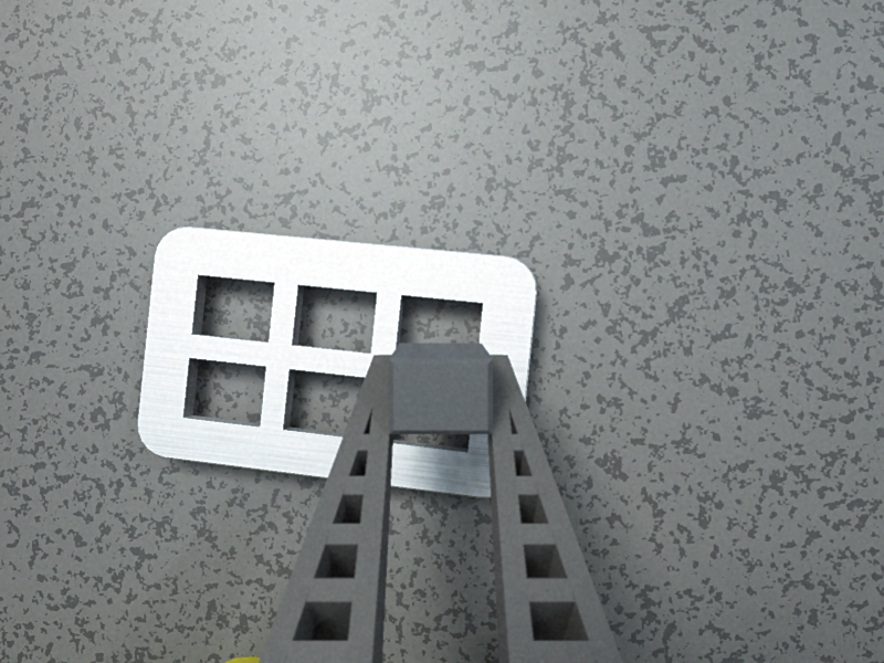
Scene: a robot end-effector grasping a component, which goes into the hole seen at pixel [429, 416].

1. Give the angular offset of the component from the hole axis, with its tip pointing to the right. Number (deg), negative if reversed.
-6
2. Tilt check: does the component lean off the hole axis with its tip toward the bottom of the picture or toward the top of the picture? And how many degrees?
Up, 4°
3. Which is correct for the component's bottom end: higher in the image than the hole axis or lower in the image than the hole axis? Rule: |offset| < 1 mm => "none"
Higher
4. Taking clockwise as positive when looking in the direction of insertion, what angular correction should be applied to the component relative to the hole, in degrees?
6°
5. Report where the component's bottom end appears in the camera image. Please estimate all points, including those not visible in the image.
(440, 372)
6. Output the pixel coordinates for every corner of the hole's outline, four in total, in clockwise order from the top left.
(391, 380), (474, 389), (468, 452), (385, 442)
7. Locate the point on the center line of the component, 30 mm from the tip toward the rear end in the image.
(440, 394)
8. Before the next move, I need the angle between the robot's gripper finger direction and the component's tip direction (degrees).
41°
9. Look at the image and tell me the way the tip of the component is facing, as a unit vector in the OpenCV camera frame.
[0.00, -0.06, 1.00]
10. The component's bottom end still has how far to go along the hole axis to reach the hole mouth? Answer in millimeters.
Hard to tell from nearly end-on: probably 0 to 12 mm. A look from the side would help.
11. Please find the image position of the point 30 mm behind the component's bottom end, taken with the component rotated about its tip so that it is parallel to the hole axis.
(423, 381)
